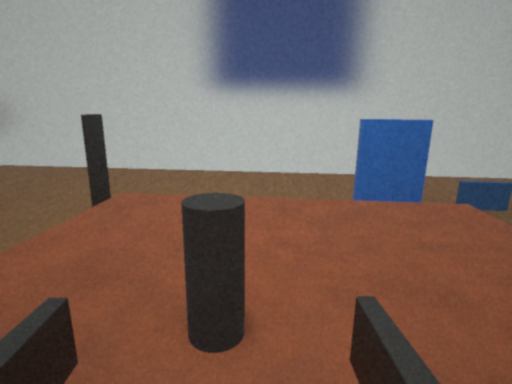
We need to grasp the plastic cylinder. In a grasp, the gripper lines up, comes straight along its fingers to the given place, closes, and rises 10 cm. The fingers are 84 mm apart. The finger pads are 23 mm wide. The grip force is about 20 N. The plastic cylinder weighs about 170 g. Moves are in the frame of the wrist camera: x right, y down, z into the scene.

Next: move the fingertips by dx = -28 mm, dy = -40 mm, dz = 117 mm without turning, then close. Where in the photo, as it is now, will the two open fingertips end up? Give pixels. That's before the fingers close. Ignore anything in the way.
(132, 193) and (257, 194)

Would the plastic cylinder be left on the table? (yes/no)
yes

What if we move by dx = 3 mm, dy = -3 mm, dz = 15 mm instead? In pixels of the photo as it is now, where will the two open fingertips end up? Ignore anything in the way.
(105, 303) and (347, 302)

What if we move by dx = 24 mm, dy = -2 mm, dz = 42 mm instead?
(184, 283) and (376, 283)

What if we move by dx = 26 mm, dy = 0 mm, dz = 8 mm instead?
(167, 320) and (423, 319)

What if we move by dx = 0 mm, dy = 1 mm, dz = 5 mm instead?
(82, 327) and (348, 325)

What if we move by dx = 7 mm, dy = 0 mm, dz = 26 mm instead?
(132, 301) and (350, 300)

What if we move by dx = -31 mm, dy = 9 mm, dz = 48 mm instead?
(66, 304) and (251, 303)

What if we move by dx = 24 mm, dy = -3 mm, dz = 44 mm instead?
(186, 279) and (375, 279)
